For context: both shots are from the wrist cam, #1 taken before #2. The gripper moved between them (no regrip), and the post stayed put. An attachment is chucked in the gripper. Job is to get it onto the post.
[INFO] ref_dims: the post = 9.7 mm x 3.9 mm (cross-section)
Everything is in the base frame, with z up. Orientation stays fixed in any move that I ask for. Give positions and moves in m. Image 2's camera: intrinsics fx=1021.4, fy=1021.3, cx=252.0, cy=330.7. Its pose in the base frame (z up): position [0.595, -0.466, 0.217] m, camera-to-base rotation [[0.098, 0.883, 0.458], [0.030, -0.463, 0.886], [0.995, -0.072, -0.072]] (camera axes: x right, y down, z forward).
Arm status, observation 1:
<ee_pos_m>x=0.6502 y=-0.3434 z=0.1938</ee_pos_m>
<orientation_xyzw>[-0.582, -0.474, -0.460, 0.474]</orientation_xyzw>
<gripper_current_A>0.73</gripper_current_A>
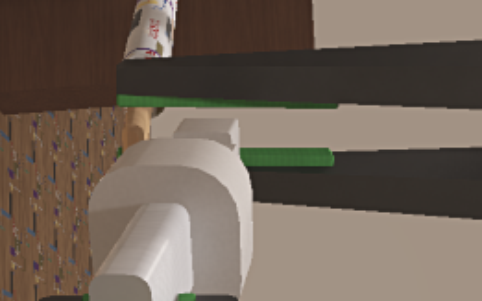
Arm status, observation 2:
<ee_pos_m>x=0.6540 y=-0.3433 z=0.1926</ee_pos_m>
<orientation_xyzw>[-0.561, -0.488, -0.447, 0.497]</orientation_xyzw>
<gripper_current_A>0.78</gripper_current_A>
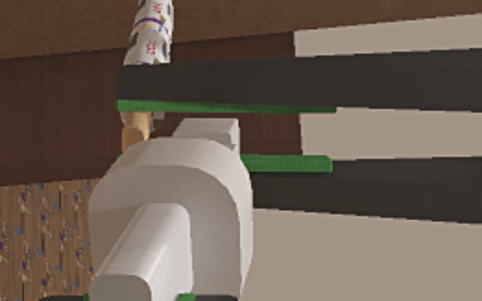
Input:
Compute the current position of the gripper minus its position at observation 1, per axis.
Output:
x=0.0038 y=0.0001 z=-0.0012
